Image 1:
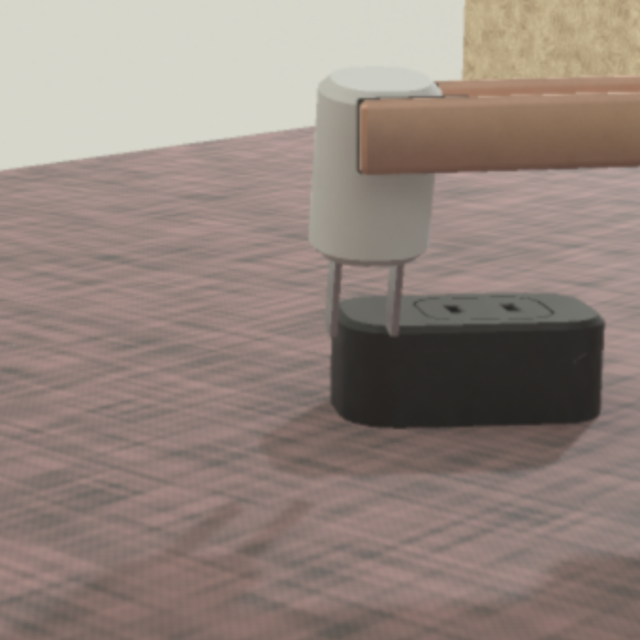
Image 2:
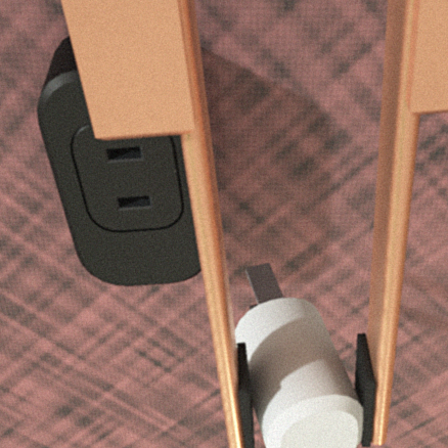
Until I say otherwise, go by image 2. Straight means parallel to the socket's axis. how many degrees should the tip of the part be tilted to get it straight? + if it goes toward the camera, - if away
+2.4°

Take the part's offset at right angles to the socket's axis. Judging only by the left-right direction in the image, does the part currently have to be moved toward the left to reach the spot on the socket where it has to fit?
Yes

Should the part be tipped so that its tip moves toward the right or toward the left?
Its tip should move toward the right.

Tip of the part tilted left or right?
Left

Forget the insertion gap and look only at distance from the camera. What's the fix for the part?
Move it toward the camera.
